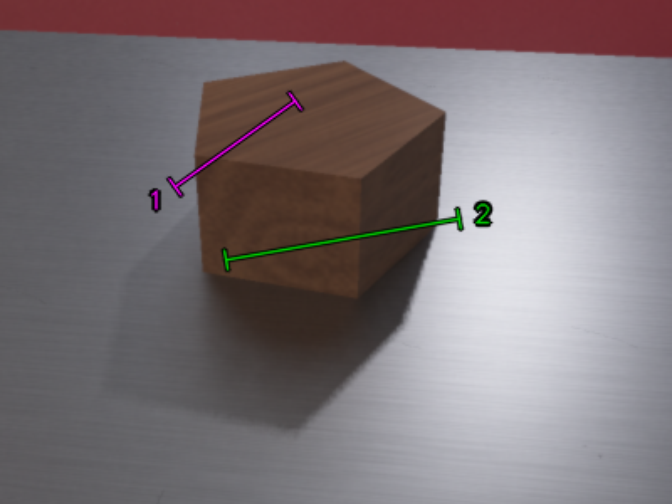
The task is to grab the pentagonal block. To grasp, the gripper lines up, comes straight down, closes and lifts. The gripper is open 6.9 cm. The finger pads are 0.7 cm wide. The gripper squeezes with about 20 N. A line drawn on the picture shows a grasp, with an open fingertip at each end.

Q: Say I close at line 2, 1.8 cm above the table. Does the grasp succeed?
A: No
